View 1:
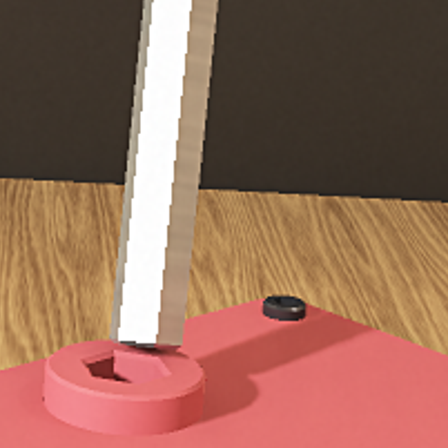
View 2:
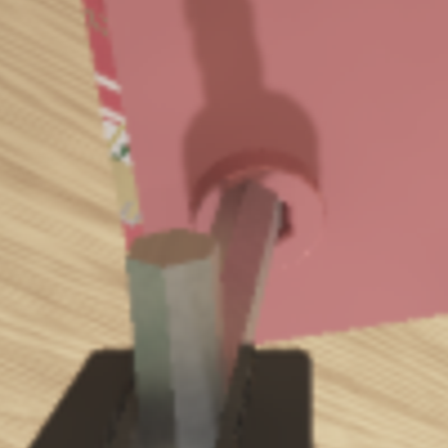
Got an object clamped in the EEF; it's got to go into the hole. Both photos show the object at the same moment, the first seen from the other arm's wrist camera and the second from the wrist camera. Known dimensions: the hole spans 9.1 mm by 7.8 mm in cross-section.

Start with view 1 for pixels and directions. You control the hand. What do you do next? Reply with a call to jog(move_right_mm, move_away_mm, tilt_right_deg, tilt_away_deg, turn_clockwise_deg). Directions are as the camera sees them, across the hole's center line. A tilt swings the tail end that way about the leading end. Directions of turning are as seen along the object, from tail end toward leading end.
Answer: jog(-1.9, -3.5, -1, -19, -2)
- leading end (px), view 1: (145, 346)
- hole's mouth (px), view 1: (125, 366)
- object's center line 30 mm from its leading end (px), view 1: (173, 72)
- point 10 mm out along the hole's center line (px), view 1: (132, 279)
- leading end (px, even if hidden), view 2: (251, 206)
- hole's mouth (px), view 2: (260, 223)
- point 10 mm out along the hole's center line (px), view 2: (270, 272)
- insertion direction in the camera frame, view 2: [-0.22, -0.59, 0.78]
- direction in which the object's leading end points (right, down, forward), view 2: [0.00, -0.38, 0.92]
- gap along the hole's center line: 1.3 mm
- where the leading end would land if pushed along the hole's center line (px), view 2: (250, 201)
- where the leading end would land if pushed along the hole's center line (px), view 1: (144, 357)
